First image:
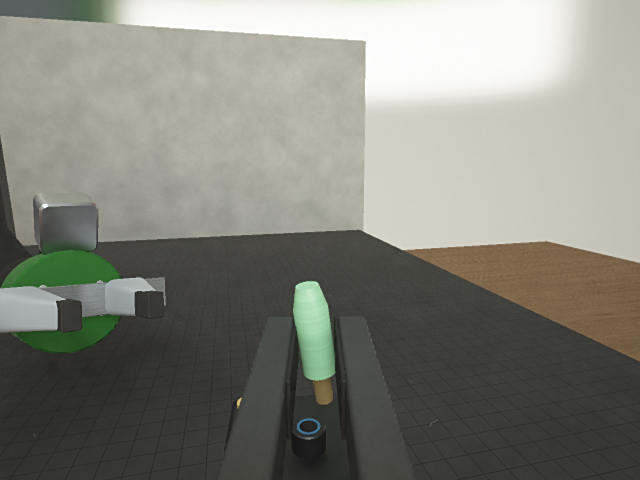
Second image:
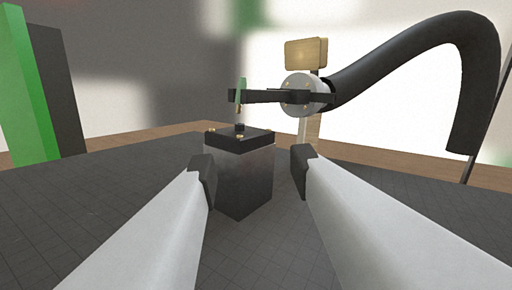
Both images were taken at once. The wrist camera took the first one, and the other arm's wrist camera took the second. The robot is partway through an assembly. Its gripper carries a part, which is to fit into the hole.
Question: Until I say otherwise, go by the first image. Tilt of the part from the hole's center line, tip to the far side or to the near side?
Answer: far side

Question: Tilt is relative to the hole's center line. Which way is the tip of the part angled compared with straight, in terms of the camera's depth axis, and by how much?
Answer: Away from the camera, 2.8°

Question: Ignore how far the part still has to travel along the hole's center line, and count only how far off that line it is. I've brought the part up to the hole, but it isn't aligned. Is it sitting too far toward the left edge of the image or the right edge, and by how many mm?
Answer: The right edge, 5.3 mm

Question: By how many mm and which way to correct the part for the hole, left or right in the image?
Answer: 5.3 mm left

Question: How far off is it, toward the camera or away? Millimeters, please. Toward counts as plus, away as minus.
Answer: +2.1 mm

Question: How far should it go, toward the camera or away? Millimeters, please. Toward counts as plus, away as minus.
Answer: -2.1 mm
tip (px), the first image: (324, 401)
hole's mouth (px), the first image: (308, 426)
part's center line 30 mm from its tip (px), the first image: (311, 313)
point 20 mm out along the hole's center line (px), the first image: (307, 369)
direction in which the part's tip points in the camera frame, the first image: [0.14, 0.96, 0.23]
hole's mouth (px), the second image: (239, 123)
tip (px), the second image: (238, 113)
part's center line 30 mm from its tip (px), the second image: (242, 85)
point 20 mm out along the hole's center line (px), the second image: (240, 105)
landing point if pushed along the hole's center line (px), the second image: (237, 122)
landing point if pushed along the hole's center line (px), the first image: (325, 430)

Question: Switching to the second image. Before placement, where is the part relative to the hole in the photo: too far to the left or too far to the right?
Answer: It's too far to the left.

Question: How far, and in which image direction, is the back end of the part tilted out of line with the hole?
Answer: 7.2° to the right

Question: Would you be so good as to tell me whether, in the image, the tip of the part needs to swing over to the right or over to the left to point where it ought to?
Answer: It needs to swing 7.2° over to the right.
